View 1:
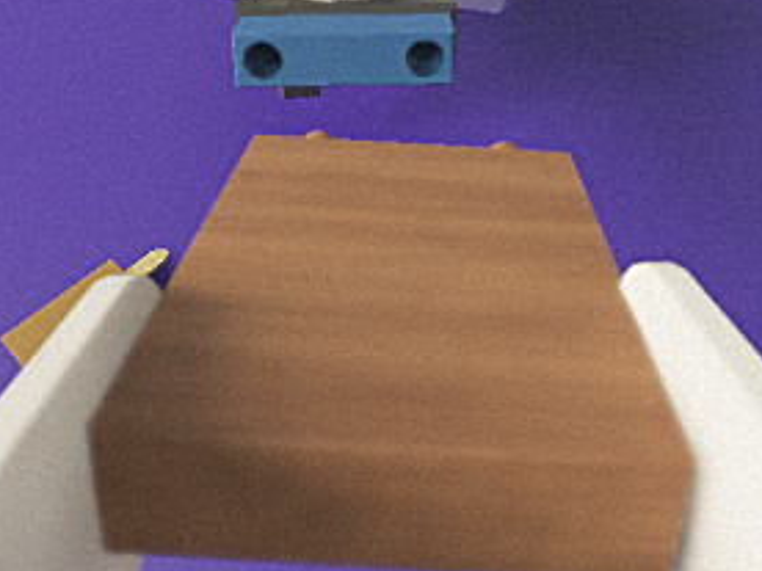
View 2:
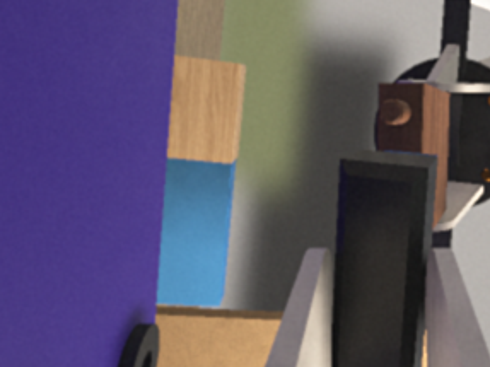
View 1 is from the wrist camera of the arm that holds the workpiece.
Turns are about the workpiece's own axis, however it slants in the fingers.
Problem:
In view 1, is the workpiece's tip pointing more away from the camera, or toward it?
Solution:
away

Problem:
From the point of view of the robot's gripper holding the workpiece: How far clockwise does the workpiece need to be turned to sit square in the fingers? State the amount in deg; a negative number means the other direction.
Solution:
-3

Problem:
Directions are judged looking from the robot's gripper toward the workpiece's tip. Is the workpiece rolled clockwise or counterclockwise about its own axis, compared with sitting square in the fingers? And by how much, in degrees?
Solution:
clockwise, 3°

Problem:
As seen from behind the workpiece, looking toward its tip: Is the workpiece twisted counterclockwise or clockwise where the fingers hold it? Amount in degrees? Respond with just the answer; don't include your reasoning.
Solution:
clockwise, 3°
